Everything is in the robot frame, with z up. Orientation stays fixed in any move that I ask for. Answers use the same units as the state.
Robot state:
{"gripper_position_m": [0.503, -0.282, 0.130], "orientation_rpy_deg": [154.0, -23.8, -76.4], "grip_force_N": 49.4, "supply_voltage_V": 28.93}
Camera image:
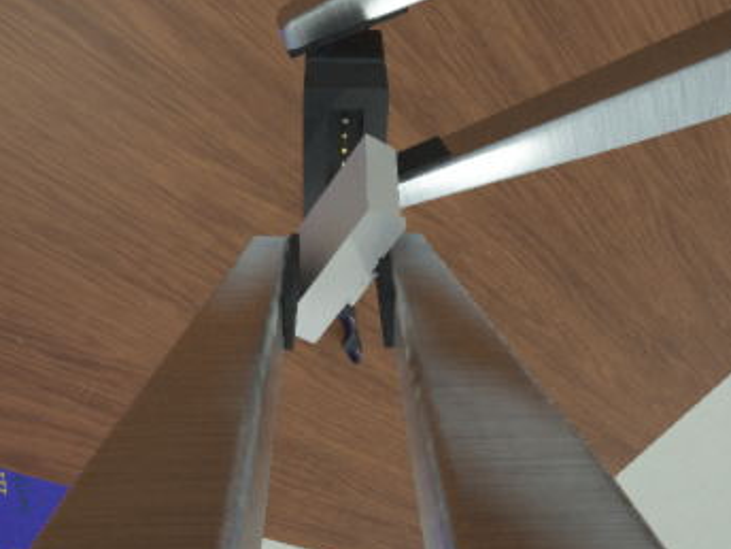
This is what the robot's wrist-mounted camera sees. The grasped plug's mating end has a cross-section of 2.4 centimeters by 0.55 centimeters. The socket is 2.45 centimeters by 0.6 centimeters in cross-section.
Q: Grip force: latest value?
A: 49.4 N

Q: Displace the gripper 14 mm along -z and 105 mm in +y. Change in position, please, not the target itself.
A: [0.000, 0.105, -0.014]
